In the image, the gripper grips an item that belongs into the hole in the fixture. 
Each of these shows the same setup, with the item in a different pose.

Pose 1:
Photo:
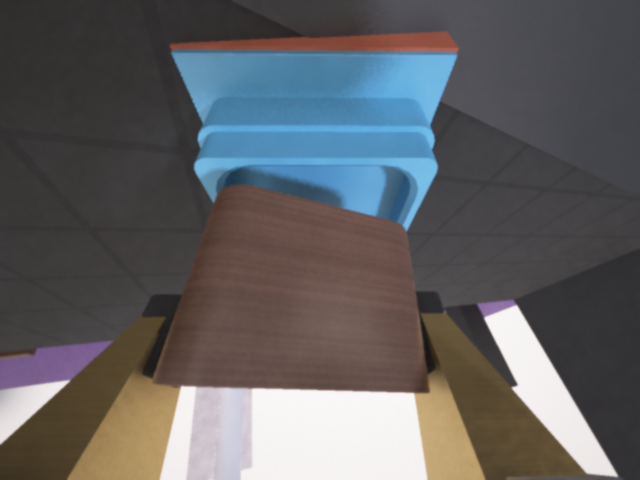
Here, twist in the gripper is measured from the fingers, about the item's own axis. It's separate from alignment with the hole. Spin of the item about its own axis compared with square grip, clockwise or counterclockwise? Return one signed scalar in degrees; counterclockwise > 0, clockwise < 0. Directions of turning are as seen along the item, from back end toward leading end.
-18
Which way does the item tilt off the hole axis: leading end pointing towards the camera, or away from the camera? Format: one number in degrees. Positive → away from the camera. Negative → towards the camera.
-3
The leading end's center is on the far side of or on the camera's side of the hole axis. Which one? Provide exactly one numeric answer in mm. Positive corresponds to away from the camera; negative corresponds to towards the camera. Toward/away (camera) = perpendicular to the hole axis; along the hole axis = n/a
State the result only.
-4.0
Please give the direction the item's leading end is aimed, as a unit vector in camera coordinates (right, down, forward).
[0.04, -0.87, 0.49]

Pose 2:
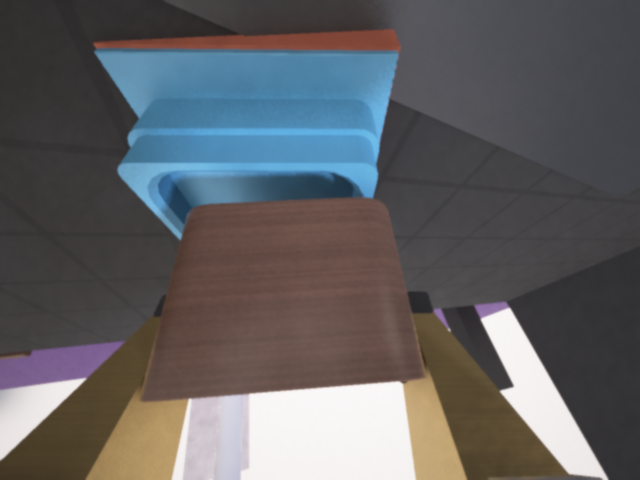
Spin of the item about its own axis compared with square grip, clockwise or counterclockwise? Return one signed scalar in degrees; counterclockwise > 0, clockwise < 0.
0
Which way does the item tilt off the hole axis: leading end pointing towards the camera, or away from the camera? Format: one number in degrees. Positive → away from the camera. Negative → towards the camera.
-3
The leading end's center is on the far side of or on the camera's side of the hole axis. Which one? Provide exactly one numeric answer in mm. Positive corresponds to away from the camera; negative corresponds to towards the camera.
-5.1
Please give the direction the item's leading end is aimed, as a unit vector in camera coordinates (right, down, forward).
[-0.07, -0.88, 0.48]

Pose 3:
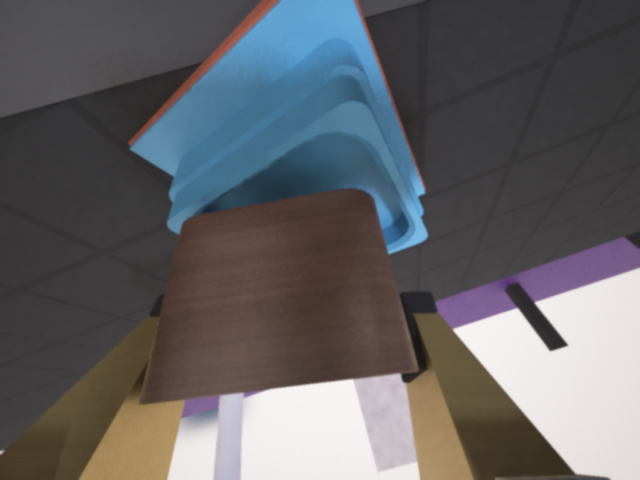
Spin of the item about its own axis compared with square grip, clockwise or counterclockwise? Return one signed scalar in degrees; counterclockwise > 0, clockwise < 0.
+9
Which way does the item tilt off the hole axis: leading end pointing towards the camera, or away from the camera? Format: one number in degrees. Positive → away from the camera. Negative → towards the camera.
-3
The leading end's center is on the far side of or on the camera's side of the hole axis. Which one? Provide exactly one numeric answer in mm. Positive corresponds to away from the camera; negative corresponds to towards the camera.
+1.9
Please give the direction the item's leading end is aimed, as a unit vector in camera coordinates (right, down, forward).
[-0.11, -0.86, 0.49]

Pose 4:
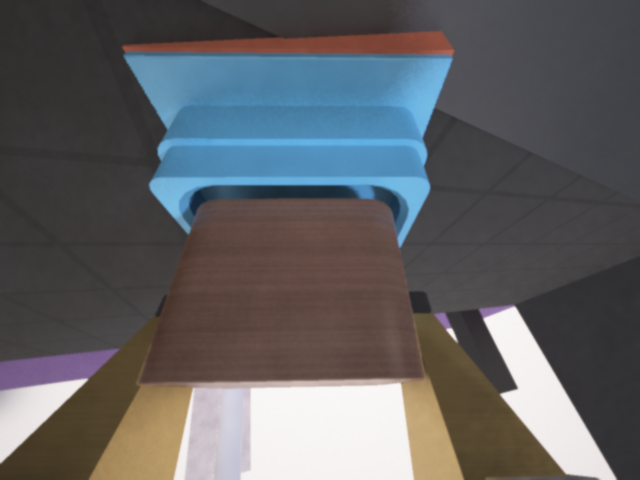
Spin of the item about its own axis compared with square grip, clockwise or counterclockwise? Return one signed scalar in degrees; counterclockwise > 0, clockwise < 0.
0
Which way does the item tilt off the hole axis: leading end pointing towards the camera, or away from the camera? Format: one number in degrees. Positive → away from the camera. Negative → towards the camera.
0
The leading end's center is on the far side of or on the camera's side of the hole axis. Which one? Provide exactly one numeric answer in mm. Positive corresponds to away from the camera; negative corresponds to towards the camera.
0.0
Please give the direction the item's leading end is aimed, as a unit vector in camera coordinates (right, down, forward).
[-0.02, -0.85, 0.53]

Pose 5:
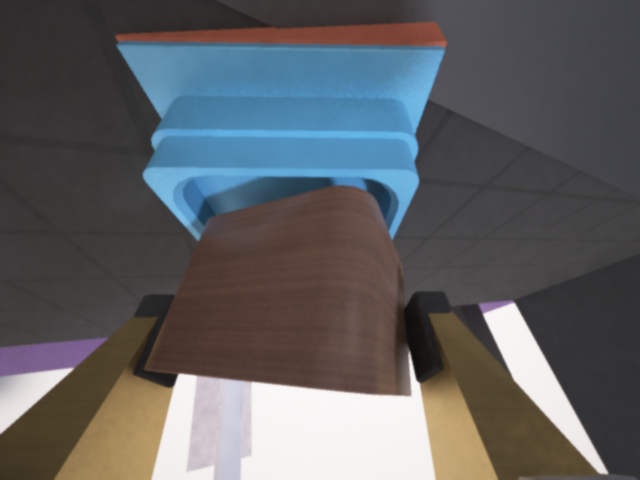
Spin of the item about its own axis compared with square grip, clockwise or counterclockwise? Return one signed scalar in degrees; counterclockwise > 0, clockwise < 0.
+25
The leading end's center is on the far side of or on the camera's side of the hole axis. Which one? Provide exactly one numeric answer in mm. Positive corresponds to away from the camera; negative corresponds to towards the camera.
-0.9
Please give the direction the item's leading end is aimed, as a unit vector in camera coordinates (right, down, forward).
[0.09, -0.86, 0.51]

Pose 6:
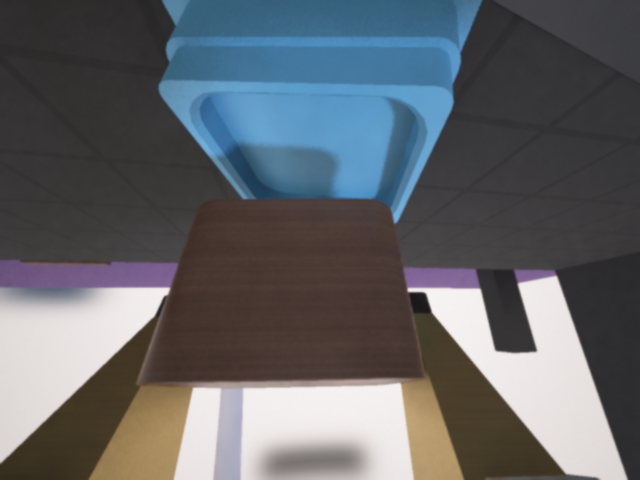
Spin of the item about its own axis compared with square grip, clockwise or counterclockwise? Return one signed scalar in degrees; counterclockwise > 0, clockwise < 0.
0
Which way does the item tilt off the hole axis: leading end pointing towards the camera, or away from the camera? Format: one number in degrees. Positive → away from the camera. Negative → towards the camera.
+14
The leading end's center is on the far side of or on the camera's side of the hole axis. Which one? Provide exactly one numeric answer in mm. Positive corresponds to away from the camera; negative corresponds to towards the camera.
+10.0
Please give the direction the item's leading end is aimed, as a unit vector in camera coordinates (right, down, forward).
[-0.02, -0.85, 0.53]

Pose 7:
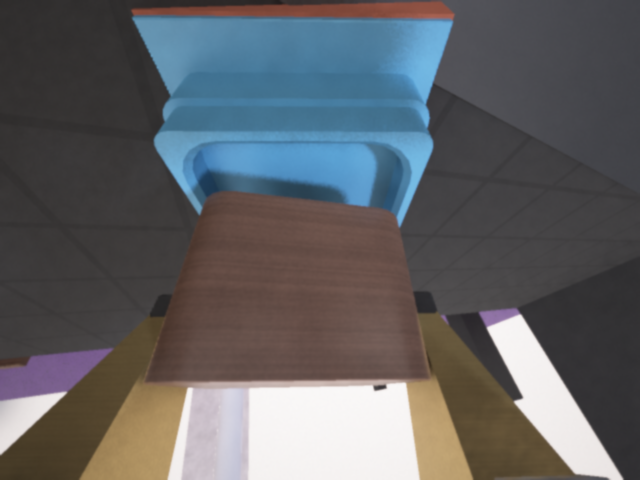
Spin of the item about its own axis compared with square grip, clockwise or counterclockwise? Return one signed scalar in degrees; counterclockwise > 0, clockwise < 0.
-10
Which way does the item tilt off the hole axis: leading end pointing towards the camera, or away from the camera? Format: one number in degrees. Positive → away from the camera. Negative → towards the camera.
-2
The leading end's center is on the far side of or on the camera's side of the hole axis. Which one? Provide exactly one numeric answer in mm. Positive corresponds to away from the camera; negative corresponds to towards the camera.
+6.2
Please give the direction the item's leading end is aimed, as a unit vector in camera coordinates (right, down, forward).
[-0.02, -0.85, 0.53]
